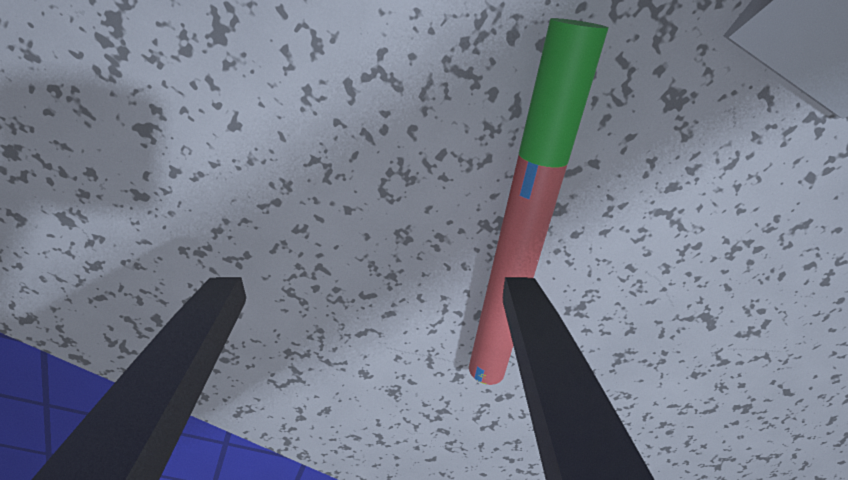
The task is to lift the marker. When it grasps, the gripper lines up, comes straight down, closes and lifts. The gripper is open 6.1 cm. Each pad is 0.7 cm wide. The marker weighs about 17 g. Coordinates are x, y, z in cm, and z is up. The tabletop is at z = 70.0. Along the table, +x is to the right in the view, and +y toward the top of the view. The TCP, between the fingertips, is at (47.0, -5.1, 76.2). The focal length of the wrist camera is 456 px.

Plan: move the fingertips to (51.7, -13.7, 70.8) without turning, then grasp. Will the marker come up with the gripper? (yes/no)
yes

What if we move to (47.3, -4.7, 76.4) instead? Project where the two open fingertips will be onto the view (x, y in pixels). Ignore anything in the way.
(250, 275) and (517, 275)

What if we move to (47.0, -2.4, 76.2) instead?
(217, 181) and (516, 183)

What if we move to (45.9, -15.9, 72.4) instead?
(298, 432) and (439, 431)
